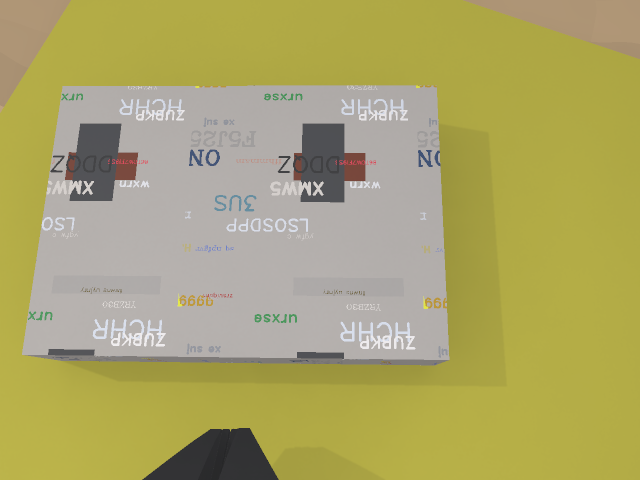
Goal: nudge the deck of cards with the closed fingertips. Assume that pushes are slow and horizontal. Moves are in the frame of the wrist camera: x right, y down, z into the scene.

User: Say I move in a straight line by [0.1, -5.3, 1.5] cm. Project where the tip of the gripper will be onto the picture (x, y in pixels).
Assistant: [244, 204]

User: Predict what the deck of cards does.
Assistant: It slides along with almost no turn.

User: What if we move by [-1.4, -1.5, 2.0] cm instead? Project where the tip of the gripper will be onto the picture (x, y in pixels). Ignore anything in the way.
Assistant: [189, 355]
